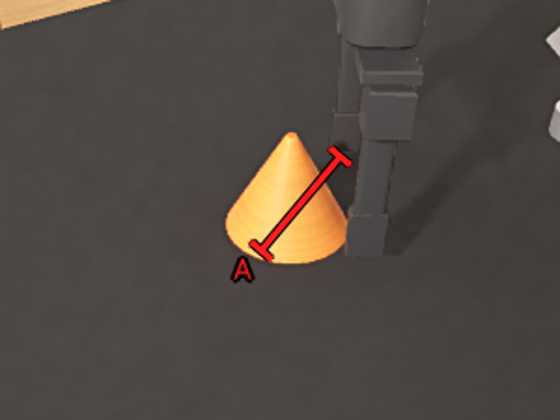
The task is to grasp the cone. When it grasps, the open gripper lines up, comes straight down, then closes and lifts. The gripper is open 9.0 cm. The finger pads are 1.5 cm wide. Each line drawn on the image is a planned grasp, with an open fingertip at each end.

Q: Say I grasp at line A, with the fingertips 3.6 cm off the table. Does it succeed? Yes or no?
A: No
